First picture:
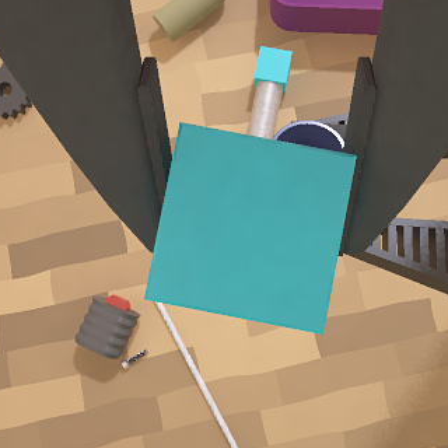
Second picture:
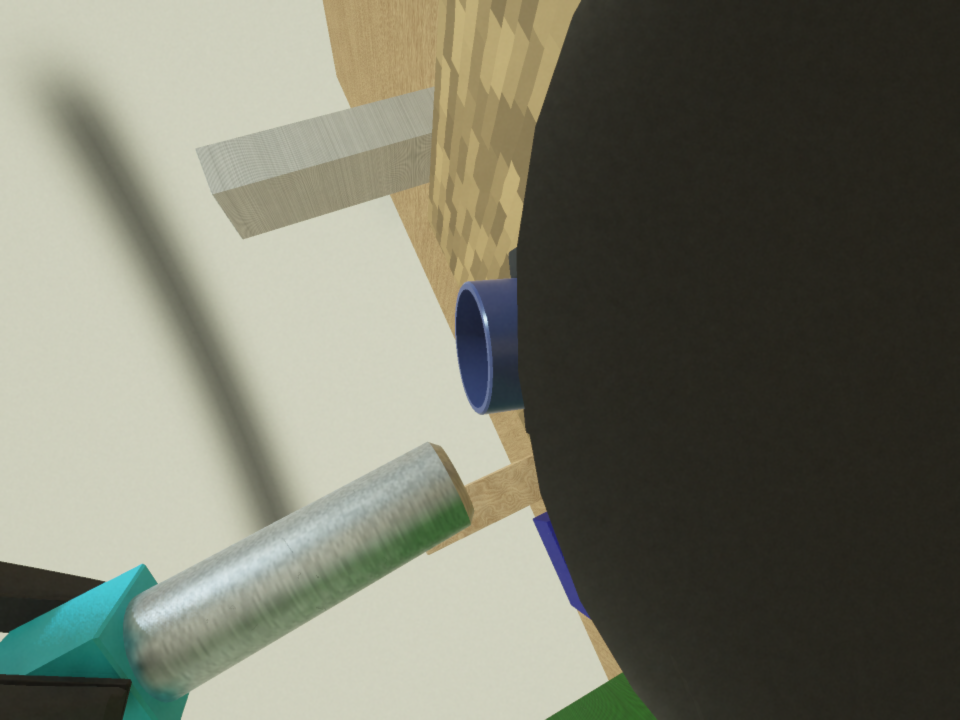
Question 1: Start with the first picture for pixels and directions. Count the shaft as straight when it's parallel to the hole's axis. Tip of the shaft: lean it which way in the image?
Right
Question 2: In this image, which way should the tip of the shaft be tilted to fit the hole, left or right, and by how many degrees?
Right, 2 degrees
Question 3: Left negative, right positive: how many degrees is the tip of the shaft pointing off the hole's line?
-2°
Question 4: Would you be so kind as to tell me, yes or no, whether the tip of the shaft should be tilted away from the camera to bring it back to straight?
No
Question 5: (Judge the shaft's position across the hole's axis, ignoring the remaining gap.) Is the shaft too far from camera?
No
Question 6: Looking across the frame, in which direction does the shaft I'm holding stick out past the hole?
To the left.
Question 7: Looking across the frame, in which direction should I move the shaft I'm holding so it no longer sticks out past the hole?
To the right.
